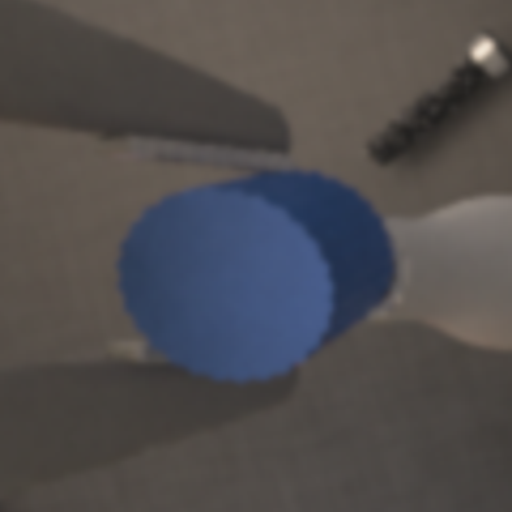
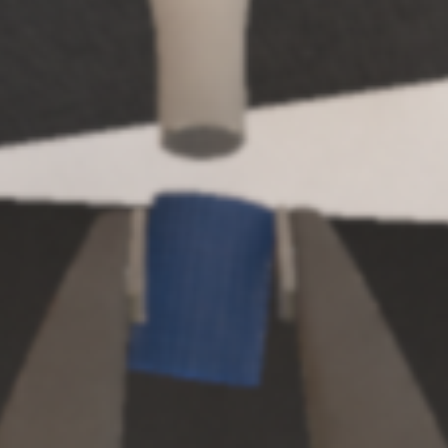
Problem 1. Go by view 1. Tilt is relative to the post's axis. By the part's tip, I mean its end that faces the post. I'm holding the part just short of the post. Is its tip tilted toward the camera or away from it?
Away from the camera.
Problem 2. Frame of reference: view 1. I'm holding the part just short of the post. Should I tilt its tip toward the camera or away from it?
Toward the camera.
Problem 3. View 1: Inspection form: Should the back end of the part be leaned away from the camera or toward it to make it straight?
The back end should be leaned 12° away from the camera.
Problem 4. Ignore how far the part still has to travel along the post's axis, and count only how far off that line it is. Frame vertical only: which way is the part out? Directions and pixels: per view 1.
Toward the top
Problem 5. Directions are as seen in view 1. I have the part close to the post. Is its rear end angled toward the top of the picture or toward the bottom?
Bottom
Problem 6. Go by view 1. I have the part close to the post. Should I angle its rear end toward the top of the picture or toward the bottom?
Top
